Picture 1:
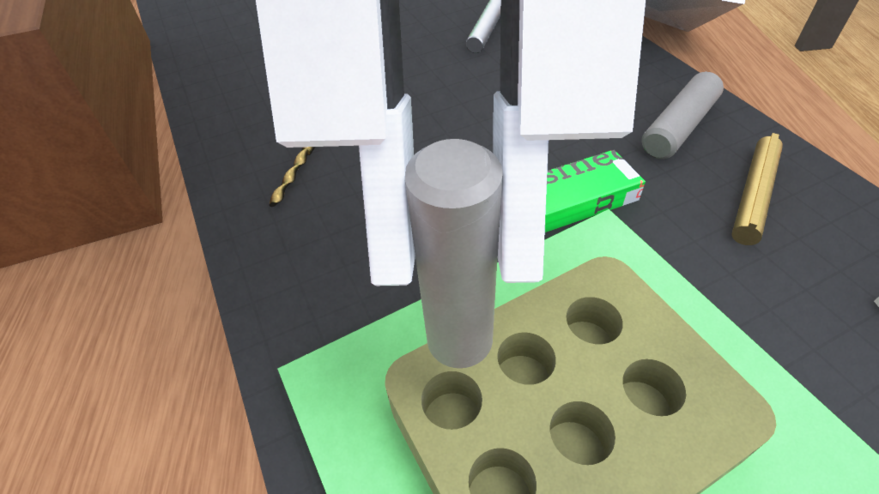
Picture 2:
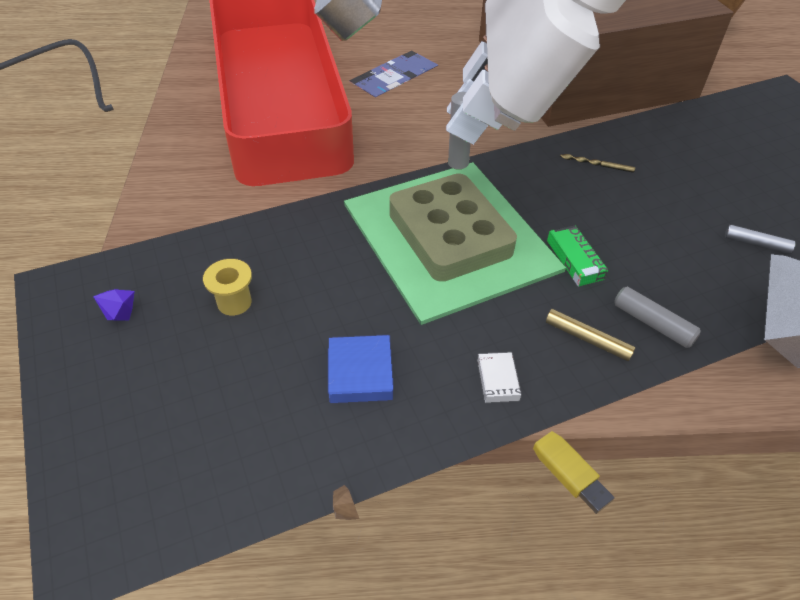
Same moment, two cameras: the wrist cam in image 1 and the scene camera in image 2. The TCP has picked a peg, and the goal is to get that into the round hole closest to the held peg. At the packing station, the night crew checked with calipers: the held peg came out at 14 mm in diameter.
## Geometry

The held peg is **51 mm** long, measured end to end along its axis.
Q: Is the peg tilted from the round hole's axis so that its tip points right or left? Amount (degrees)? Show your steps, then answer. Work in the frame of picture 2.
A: Tip at [458, 164]
50 mm back along its center line: [462, 98]
If it were straight, that would be at [464, 98]
The difference has a component of 2.0 px left
At about 1.63 px/mm, that's 2.0 / 1.63 = 1.2 mm
Its tail end leans asin(1.2 / 50) = 1° that way, so its tip points right
Answer: right, 1°
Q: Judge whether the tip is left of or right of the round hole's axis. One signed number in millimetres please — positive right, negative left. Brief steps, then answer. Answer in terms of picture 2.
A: Tip at [458, 164], round hole at [451, 188]
Gap along the axis ≈ 22.2 mm
Pushed straight in, it lands at [455, 190]
Its miss has a component of 4.6 px right
Scale that way ≈ 1.44 px/mm
Offset = 4.6 / 1.44 = 3.2 mm
Answer: +3.2
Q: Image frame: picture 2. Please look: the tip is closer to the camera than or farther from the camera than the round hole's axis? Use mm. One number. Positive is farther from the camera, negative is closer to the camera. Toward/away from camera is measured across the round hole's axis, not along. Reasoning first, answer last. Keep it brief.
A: Picture 2: tip at [458, 164], round hole at [451, 188]
Picture 1: tip at [459, 341], round hole at [451, 399]
Let g be the gap along the axis, d the offset away from picture 2's camera, and s the offset to the right in picture 2
s ≈ 3.2 mm
In picture 2 it looks 15.8 mm out along the axis: 0.77 g + 0.63 d = 15.8
In picture 1 it looks 2.4 mm across the axis (right is positive): -1.0 d + 0.08 s = 2.4
Solving: g = 22.3 mm, d = -2.1 mm
Answer: -2.1
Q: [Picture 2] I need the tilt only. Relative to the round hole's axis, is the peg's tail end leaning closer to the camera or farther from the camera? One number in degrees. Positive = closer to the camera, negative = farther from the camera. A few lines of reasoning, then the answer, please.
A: Tip at [458, 164]
50 mm back along its center line: [462, 98]
If it were straight, that would be at [464, 98]
The difference has a component of 0.4 px farther from the camera
At about 0.9 px/mm, that's 0.4 / 0.9 = 0.4 mm
Its tail end leans asin(0.4 / 50) = 0° that way
Answer: 0
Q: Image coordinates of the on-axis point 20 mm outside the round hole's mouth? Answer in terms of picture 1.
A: [449, 359]
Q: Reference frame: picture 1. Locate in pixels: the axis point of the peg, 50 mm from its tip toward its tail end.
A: [453, 171]
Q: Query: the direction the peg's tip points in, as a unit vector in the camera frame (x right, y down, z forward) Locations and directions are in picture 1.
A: [0.04, 0.64, 0.77]
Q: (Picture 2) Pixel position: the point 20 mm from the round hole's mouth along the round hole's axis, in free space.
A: [453, 165]
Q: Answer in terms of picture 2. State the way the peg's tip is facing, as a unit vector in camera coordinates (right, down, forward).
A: [0.01, 0.66, 0.75]
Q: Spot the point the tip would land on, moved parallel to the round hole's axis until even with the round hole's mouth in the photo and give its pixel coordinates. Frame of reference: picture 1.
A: [460, 387]
